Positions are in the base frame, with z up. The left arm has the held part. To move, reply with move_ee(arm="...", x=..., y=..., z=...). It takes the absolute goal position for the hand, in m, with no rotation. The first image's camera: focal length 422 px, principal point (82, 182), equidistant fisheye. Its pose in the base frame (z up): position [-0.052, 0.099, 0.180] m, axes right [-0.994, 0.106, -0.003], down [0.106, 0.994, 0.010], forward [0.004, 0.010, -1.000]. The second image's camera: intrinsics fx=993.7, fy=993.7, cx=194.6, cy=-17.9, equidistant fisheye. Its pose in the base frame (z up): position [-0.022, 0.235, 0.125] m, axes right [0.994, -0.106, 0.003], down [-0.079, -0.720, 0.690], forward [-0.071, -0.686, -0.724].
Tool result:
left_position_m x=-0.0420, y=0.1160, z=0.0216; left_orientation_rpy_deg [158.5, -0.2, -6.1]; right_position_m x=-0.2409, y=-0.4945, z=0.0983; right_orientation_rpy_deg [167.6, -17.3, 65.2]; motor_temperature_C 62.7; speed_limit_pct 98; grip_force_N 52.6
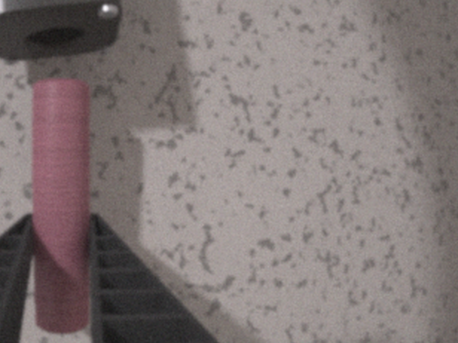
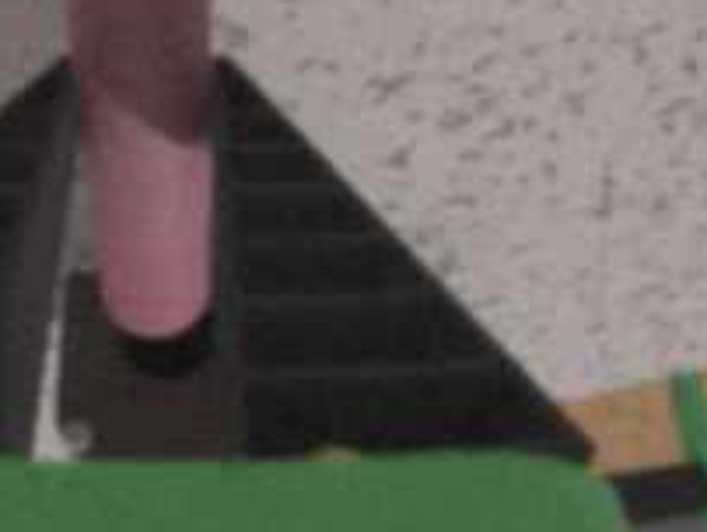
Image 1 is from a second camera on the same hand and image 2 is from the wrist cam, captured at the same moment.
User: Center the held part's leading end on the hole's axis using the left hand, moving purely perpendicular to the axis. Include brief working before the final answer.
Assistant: Now at x=-0.0420, y=0.1160, z=0.0216
Move by x=0.0001, y=0.0000, z=-0.0001
x: -0.0420 + 0.0001 = -0.0419
y: 0.1160 + 0.0000 = 0.1160
z: 0.0216 - 0.0001 = 0.0215
Final answer: move_ee(arm="left", x=-0.0419, y=0.1160, z=0.0215)
